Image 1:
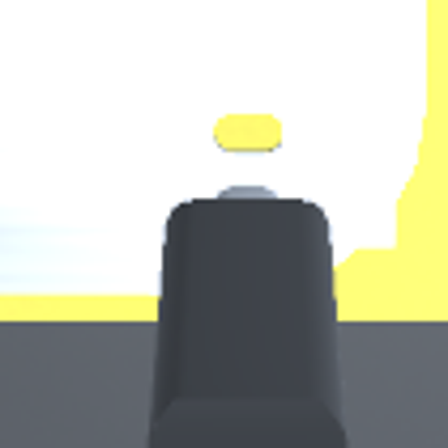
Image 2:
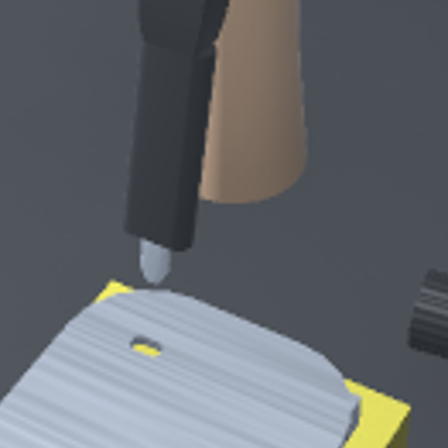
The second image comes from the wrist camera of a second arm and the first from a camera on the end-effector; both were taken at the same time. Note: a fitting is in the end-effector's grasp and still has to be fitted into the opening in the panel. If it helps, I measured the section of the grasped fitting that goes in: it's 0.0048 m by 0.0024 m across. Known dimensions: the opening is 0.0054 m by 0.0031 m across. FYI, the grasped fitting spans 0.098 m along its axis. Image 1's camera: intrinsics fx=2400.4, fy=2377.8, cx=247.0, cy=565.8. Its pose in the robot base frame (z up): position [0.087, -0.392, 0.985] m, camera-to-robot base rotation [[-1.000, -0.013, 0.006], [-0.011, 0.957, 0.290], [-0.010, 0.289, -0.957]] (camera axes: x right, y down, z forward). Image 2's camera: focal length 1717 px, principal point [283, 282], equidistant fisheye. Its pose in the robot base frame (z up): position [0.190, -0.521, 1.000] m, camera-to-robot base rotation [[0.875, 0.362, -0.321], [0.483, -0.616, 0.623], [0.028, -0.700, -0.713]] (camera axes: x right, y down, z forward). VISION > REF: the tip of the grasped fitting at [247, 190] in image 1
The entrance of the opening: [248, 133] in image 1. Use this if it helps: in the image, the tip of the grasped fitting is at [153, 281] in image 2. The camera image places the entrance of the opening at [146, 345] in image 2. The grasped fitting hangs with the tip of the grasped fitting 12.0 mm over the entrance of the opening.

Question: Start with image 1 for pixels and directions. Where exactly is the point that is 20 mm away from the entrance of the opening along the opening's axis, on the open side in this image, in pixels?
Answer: [246, 166]
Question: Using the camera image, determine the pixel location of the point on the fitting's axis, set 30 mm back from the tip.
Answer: [247, 371]
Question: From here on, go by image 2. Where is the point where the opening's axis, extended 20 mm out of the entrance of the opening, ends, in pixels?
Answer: [142, 254]
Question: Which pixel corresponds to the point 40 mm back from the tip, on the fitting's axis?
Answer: [179, 43]
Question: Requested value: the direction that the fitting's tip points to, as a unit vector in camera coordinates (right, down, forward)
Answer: [-0.13, 0.83, 0.54]
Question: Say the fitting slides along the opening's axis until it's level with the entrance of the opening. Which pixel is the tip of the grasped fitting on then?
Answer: [155, 334]
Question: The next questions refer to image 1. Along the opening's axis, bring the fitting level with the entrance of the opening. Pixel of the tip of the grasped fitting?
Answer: [248, 168]
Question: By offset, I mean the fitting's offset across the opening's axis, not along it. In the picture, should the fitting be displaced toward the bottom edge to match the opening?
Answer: No
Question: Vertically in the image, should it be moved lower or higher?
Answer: Higher
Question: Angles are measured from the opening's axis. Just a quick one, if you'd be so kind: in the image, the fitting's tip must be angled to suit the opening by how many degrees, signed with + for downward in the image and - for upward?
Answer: +14°
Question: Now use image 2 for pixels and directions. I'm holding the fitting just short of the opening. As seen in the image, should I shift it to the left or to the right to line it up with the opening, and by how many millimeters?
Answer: To the left, 1.5 mm
